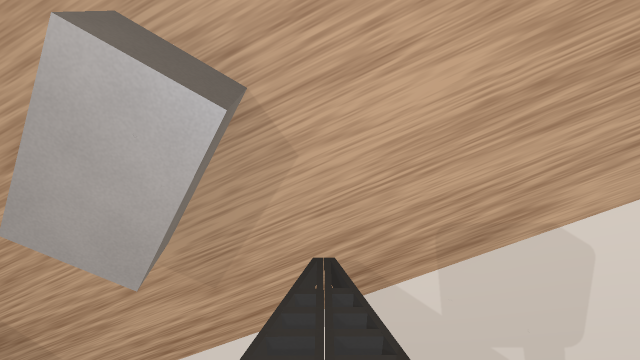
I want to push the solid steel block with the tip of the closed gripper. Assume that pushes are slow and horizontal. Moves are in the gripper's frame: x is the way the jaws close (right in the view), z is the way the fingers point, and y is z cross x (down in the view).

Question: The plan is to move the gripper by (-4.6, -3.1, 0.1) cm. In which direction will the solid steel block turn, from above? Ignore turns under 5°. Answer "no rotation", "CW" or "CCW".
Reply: no rotation
